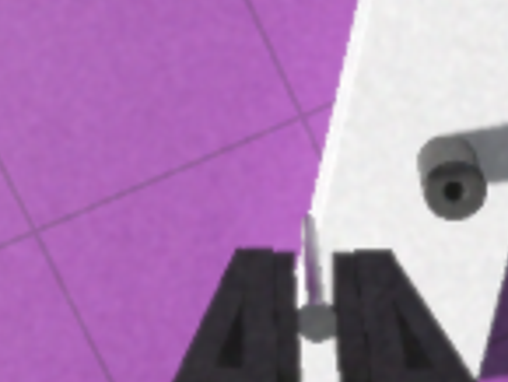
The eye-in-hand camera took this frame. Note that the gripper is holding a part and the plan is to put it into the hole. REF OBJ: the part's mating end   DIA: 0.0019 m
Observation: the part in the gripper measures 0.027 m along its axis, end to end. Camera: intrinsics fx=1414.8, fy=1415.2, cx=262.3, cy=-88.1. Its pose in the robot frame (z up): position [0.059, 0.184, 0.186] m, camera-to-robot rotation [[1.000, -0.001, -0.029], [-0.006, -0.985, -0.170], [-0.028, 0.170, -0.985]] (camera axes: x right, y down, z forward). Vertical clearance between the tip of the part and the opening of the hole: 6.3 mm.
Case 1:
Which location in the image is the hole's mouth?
(455, 192)
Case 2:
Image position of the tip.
(308, 213)
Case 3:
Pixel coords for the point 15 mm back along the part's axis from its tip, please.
(313, 270)
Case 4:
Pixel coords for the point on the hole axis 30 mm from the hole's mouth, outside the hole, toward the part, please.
(487, 302)
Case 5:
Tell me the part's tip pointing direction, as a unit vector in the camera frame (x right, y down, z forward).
[0.00, -0.19, 0.98]
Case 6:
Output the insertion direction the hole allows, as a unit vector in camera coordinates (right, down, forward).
[0.03, -0.17, 0.98]
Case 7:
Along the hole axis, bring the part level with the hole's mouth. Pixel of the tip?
(308, 193)
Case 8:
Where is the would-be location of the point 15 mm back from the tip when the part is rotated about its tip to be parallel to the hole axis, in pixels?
(308, 267)
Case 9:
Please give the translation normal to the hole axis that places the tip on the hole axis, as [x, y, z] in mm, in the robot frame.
[17.6, 0.3, 0.0]
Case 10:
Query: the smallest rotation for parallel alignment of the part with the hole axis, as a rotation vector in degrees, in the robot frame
[-1, -2, 0]
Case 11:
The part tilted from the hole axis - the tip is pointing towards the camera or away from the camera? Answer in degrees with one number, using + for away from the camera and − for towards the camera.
-1
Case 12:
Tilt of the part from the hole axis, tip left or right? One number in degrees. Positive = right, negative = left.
-1
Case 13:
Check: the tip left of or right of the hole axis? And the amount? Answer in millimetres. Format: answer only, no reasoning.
17 mm left
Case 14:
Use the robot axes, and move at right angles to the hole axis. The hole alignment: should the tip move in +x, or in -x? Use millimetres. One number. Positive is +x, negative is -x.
18
